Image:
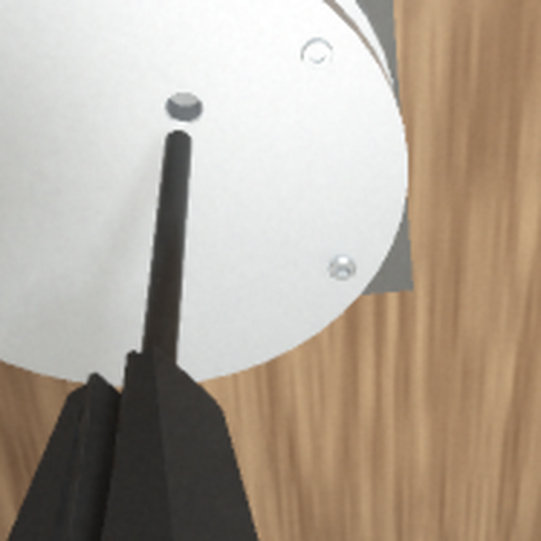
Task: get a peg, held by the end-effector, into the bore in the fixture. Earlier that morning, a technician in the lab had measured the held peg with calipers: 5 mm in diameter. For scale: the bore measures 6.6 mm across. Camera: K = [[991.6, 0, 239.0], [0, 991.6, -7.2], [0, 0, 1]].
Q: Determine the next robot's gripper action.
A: It's lined up and straight, so guide it straight in.
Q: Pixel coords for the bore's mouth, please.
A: (184, 108)
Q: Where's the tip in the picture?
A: (178, 141)
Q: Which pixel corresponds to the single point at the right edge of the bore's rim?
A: (201, 110)
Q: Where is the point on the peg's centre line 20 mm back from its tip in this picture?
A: (171, 215)
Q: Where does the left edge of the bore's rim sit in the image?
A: (166, 107)
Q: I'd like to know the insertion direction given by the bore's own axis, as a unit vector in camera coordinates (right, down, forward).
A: [0.00, -0.46, 0.89]
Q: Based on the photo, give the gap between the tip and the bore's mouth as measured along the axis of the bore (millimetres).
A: 11
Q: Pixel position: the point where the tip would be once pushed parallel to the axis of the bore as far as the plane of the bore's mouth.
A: (181, 106)
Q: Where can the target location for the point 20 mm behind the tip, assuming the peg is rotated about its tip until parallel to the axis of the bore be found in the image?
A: (171, 216)
